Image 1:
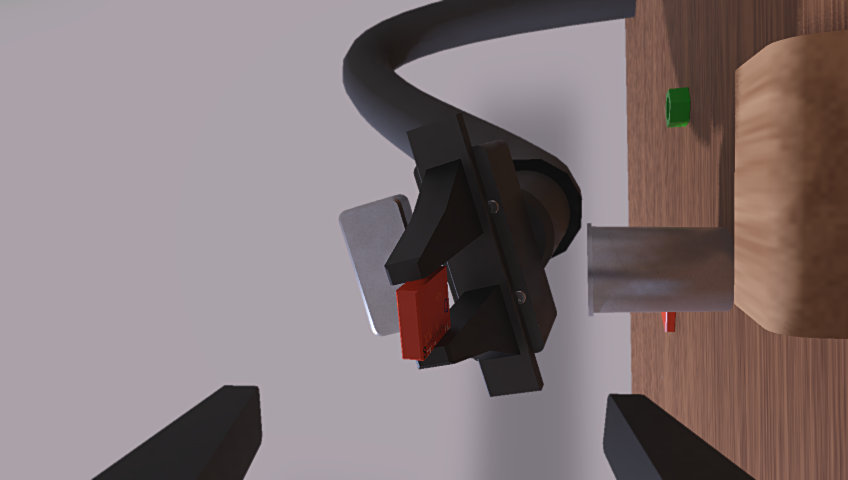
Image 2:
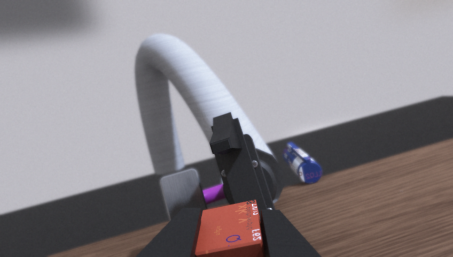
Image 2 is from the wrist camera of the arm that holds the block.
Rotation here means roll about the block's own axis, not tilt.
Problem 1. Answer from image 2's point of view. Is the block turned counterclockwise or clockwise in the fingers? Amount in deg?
counterclockwise, 14 deg
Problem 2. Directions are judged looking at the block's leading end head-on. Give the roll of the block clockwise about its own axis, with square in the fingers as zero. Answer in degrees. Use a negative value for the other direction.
+14
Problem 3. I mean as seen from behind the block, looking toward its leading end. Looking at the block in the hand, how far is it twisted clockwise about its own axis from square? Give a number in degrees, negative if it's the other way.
-14
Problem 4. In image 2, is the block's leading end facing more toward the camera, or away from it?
away
